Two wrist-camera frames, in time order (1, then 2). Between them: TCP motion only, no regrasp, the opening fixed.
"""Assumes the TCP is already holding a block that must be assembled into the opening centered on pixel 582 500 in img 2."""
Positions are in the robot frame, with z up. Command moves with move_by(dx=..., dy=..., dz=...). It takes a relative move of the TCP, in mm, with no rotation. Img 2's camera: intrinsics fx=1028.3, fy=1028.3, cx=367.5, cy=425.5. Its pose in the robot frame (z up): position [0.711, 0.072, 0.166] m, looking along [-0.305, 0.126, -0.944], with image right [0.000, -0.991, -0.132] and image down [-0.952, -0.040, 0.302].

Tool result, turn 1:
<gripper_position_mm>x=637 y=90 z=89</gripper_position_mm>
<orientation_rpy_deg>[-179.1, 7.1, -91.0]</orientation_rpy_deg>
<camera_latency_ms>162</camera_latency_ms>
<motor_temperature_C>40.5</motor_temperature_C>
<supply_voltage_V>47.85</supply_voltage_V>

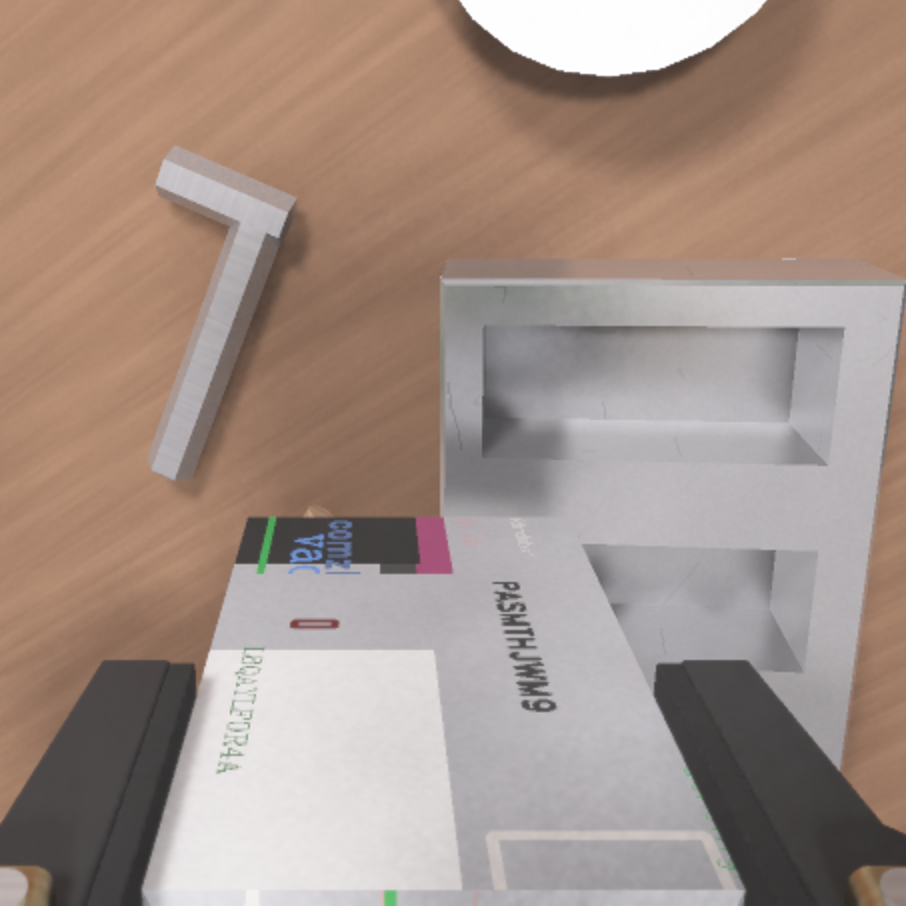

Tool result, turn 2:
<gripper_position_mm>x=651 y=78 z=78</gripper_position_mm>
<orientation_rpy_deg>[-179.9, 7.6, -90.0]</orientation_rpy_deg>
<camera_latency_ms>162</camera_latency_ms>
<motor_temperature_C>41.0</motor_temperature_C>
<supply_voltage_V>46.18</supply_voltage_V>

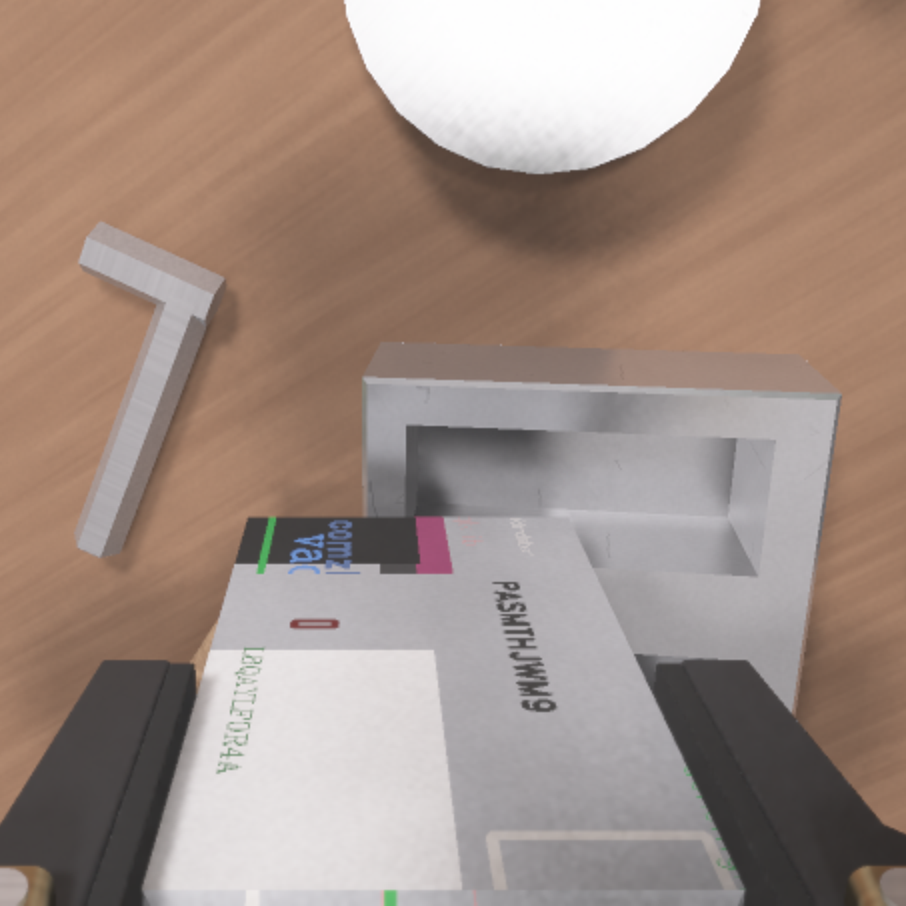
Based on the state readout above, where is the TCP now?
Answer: x=651 y=78 z=78
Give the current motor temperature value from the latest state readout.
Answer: 41.0 C
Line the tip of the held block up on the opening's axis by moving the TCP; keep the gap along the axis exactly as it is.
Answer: move_by(dx=6, dy=-25, dz=0)
